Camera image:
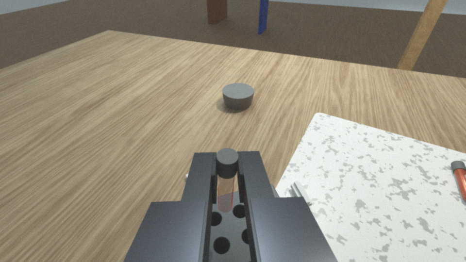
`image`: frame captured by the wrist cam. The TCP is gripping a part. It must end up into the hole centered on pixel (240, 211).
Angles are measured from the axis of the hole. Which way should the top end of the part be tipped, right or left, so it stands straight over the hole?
It should be tipped left.

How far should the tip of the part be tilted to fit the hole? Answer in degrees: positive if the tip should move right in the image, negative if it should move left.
+2.8°

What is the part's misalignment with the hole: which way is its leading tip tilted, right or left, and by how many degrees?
Left, 2.8 degrees

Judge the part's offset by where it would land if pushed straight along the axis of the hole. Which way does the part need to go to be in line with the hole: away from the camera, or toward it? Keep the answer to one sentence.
It needs to go away from the camera.

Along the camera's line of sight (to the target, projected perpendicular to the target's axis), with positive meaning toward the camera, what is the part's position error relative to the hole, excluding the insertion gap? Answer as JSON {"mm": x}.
{"mm": 12.9}

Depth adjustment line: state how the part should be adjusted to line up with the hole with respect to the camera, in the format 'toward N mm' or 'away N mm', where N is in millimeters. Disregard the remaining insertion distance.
away 12.9 mm

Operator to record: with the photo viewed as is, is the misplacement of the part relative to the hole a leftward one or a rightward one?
Leftward

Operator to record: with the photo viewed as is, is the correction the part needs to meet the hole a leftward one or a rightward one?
Rightward

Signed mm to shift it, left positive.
-11.1 mm

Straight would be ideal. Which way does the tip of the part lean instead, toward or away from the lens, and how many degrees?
Away from the lens, 2.8°

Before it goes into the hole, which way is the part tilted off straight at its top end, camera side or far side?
Camera side
